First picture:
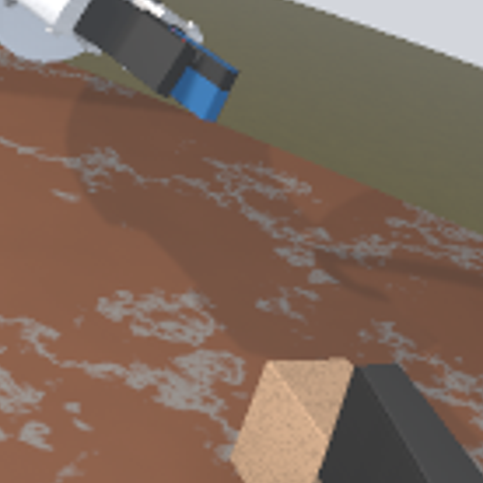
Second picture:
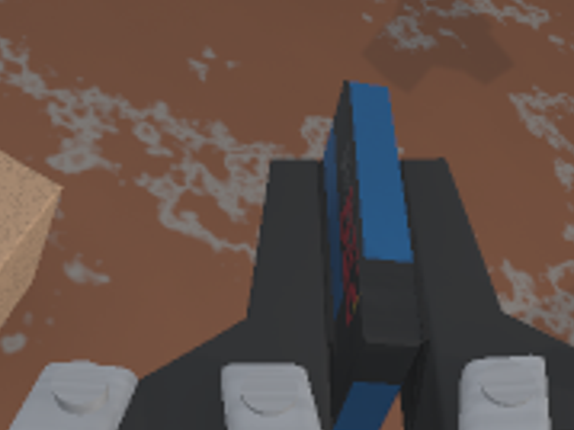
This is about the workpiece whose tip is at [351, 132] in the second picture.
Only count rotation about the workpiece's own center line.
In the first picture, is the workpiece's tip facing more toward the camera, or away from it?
toward
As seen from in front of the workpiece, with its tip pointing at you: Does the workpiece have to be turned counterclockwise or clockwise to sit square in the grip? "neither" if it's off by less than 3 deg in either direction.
clockwise
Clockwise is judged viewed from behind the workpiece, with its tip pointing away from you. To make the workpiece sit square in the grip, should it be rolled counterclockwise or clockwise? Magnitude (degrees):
9.9 deg counterclockwise
